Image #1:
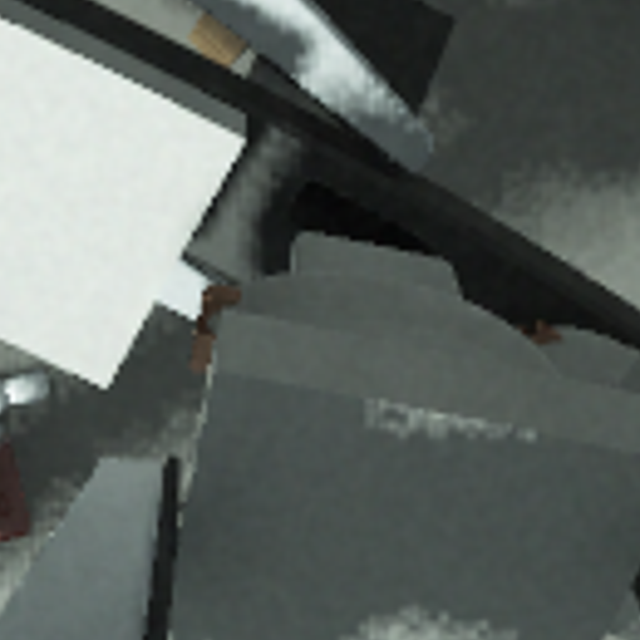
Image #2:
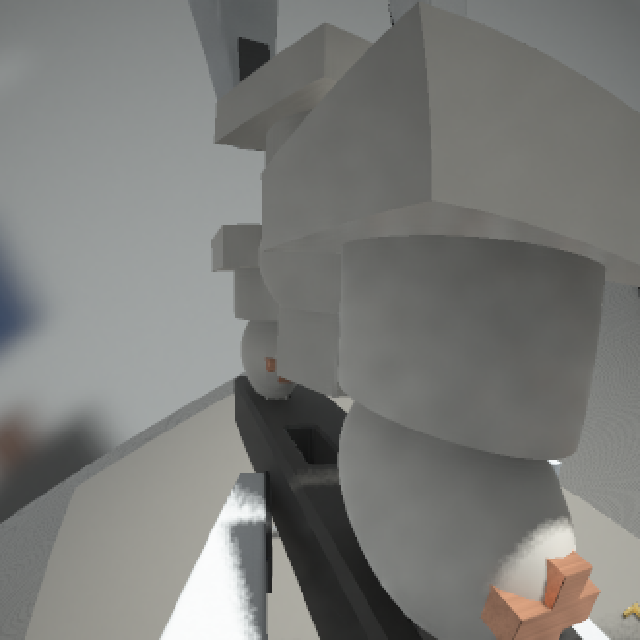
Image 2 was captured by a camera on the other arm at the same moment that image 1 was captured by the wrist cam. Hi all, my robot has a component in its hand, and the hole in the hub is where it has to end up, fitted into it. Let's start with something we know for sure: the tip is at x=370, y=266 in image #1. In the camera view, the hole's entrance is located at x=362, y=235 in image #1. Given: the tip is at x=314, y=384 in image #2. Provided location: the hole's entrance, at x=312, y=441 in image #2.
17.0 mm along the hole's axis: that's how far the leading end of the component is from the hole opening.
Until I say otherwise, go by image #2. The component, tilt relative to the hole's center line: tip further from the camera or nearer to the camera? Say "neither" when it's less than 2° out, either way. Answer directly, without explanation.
neither
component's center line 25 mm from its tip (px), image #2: x=320, y=294
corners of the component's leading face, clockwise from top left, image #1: x=300, y=230, x=449, y=261, x=437, y=302, x=290, y=272
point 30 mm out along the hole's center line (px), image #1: x=376, y=293

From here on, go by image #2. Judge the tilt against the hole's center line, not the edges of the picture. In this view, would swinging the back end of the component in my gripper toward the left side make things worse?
No

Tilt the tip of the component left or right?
Right
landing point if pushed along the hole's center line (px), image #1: x=362, y=235

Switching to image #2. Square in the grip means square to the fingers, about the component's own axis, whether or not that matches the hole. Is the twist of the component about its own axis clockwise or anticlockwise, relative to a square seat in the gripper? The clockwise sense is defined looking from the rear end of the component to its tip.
clockwise

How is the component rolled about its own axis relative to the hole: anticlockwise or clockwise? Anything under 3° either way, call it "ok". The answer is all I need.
anticlockwise
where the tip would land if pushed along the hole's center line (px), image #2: x=312, y=441
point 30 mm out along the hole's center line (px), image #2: x=315, y=338
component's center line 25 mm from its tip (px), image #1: x=379, y=328

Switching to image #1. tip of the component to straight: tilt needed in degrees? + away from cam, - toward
+2°

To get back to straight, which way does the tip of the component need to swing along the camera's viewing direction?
Away from the camera
